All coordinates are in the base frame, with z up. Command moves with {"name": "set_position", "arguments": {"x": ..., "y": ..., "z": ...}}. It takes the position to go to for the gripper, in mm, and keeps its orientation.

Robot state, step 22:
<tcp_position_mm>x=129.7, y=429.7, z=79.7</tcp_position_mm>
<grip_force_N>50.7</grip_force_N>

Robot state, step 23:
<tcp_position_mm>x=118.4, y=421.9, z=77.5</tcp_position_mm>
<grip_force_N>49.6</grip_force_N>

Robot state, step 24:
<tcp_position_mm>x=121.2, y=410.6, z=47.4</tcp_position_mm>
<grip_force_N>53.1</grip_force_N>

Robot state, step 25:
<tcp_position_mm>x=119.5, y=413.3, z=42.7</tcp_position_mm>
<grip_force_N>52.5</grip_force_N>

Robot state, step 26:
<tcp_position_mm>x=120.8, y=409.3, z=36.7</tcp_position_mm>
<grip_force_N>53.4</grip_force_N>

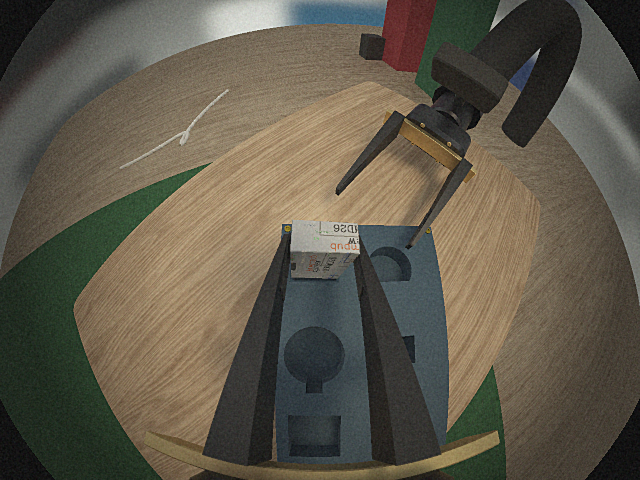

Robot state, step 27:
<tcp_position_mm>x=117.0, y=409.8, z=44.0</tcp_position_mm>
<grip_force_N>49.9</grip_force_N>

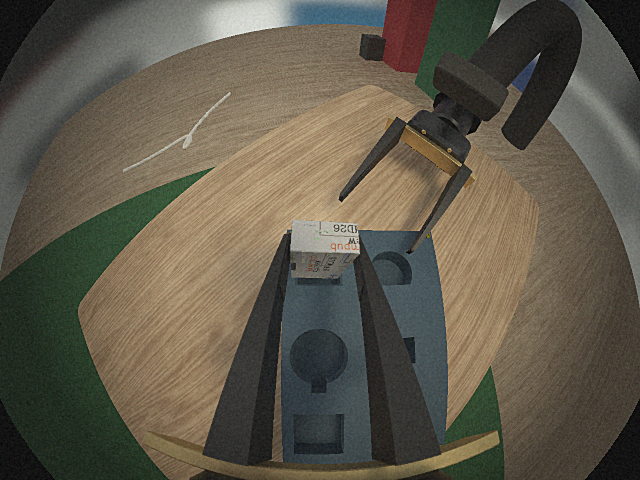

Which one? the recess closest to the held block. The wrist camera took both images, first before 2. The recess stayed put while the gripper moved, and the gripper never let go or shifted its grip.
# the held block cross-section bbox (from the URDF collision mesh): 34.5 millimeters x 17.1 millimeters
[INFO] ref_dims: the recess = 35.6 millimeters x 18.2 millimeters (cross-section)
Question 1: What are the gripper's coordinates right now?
x=117.0, y=409.8, z=44.0
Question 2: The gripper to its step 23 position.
{"name": "set_position", "arguments": {"x": 118.4, "y": 421.9, "z": 77.5}}
